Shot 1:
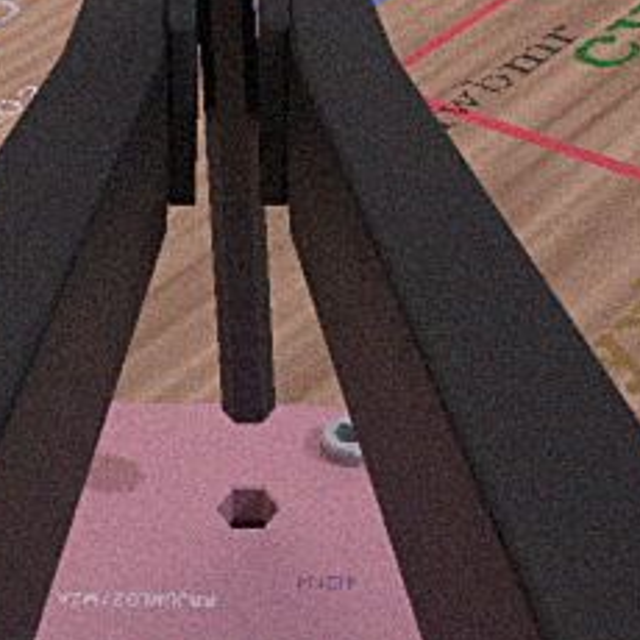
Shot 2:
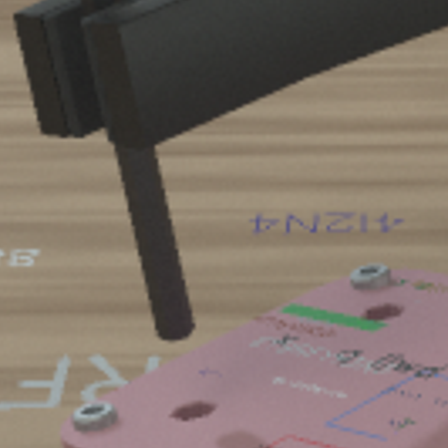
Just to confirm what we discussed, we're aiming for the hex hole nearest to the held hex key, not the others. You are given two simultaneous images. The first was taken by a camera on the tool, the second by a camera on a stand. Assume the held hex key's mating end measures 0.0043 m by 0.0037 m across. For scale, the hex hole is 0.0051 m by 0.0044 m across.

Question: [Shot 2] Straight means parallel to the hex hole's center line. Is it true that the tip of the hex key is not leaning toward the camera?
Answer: Yes
